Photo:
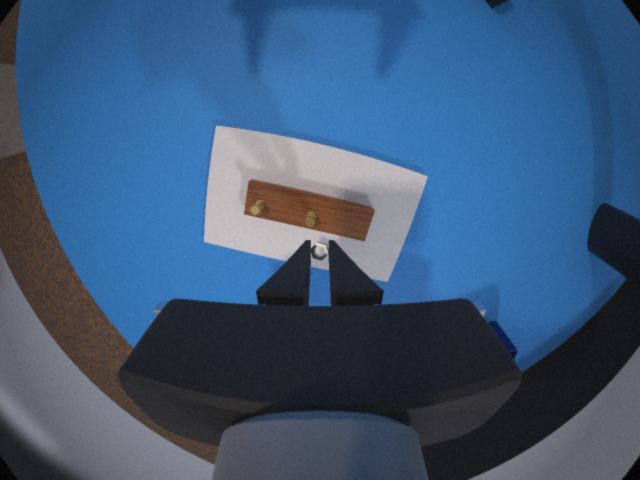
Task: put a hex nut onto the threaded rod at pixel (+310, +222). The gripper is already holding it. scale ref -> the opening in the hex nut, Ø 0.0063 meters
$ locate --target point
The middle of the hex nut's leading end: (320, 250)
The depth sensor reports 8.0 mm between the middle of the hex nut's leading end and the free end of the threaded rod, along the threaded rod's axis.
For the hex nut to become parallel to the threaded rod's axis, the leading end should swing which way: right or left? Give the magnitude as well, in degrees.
Hard to tell from this view: somewhere between 33 degrees left and 4 degrees left. A closer look or another angle would help.
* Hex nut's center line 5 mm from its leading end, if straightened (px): (320, 254)
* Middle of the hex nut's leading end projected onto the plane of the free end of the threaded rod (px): (320, 244)
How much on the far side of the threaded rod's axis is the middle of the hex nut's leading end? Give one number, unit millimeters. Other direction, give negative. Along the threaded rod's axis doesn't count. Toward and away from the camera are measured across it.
14.5
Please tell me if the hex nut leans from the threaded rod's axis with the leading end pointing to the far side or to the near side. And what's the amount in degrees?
Hard to tell from this view: somewhere between 8 degrees to the near side and 22 degrees to the far side. A closer look or another angle would help.
